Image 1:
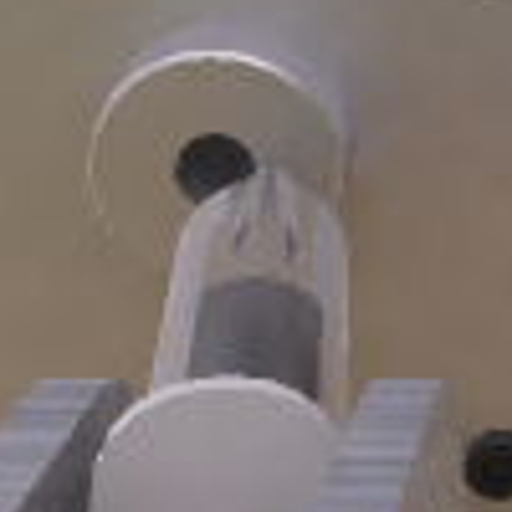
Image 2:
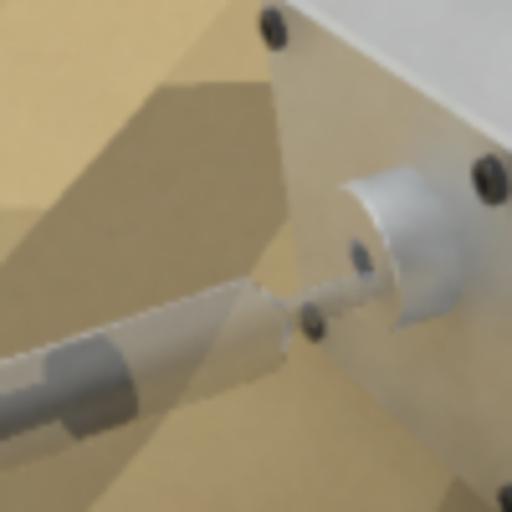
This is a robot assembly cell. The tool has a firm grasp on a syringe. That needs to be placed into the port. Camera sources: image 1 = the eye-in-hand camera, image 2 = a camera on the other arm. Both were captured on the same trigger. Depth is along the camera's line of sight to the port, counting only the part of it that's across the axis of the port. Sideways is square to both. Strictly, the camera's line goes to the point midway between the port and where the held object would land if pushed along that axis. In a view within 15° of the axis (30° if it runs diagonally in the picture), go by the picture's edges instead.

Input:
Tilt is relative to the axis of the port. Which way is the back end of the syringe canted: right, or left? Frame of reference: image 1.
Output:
It's canted right.

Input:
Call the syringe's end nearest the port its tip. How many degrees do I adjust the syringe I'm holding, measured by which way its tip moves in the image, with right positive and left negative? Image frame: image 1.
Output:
4°

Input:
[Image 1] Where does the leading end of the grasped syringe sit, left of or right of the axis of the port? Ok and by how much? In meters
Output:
0.0041 m right

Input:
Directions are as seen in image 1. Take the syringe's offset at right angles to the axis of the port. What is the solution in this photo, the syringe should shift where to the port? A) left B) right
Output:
A

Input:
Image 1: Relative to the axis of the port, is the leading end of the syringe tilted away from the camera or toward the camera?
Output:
away

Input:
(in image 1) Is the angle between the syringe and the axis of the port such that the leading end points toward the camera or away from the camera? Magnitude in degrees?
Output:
5° away
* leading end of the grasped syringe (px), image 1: (270, 189)
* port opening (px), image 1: (215, 171)
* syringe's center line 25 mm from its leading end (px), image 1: (257, 305)
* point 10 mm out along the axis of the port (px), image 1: (192, 220)
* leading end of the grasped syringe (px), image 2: (375, 284)
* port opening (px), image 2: (361, 260)
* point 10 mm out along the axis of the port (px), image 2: (285, 286)
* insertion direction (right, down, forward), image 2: [0.87, -0.34, 0.37]
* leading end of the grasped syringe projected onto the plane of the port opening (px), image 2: (377, 283)
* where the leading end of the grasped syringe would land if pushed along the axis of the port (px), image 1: (270, 187)

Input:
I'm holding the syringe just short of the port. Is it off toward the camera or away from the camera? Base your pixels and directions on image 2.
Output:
It's off toward the camera.

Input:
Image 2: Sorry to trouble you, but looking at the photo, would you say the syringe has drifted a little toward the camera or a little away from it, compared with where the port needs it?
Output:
toward
